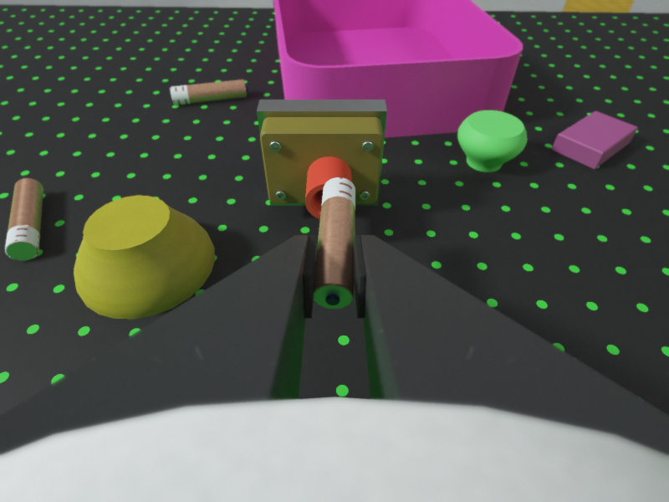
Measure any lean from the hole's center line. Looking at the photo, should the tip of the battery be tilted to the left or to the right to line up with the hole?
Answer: To the left.

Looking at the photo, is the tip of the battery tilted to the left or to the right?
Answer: To the right.

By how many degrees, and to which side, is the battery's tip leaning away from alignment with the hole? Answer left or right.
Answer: 3 degrees, right

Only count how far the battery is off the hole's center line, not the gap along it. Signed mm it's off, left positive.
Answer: -3.6 mm

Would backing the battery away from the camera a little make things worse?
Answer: No

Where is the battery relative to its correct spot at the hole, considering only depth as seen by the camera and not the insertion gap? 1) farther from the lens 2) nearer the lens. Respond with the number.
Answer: 2

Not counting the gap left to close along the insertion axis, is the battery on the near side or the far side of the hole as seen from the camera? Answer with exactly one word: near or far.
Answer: near
